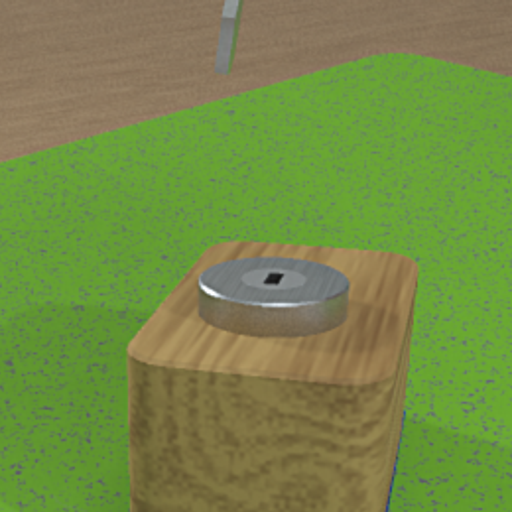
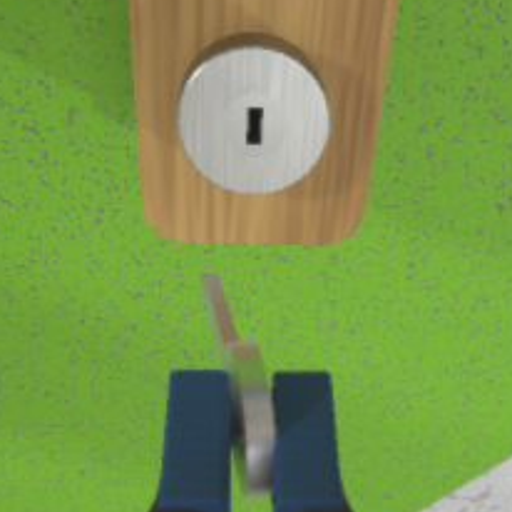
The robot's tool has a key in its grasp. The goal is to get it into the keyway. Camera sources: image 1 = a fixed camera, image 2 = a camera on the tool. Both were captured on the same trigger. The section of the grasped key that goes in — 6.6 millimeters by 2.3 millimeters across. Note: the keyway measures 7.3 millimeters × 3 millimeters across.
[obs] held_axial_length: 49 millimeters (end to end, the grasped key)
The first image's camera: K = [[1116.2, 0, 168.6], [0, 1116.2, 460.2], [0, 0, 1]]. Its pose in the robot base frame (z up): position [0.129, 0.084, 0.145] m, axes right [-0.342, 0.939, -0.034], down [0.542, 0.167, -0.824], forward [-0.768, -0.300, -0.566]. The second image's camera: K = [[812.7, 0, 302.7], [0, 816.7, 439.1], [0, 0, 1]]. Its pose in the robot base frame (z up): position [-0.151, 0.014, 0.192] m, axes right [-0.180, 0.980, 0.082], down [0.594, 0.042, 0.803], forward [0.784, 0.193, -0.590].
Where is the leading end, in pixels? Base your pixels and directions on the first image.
x=221, y=73
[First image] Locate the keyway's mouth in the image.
x=273, y=278
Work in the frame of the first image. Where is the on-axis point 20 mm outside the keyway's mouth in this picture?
x=278, y=175
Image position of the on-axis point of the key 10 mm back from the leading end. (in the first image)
x=231, y=12
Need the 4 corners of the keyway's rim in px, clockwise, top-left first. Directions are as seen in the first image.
x=269, y=272, x=284, y=273, x=277, y=285, x=262, y=284
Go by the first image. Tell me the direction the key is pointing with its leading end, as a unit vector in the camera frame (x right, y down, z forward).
[-0.15, 0.93, 0.33]
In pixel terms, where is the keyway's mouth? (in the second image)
x=254, y=126
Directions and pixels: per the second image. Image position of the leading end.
x=208, y=282
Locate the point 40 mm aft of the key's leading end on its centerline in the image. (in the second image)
x=249, y=421
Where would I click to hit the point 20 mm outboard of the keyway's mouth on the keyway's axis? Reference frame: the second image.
x=260, y=178
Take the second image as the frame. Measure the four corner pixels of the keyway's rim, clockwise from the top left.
x=247, y=107, x=263, y=107, x=261, y=144, x=246, y=144
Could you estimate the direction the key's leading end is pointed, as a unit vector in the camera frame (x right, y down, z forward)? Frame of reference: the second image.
[-0.22, -0.58, 0.78]
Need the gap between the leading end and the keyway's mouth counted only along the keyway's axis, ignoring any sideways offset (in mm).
39 mm
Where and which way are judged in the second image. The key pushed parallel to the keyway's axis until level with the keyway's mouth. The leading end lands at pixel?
x=206, y=166
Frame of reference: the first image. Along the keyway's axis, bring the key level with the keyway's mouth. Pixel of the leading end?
x=217, y=288
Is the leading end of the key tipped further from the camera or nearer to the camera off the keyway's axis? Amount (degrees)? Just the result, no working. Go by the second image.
Further, 10°
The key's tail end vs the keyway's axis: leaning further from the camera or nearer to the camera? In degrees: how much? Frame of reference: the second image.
Nearer, 10°
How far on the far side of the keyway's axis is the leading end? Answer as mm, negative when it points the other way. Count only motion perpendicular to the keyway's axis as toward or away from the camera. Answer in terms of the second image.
+8
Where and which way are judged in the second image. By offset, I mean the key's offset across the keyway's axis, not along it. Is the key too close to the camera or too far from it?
Too far
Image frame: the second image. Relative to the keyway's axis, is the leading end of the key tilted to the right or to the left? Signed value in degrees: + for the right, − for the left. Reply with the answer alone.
-7
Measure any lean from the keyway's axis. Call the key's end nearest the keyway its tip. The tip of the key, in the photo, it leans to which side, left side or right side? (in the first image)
left
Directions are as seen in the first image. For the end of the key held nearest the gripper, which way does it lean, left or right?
right
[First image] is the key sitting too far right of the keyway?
no
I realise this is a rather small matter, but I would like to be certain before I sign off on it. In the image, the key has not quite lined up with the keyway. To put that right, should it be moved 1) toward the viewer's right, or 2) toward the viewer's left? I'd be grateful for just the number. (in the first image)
1
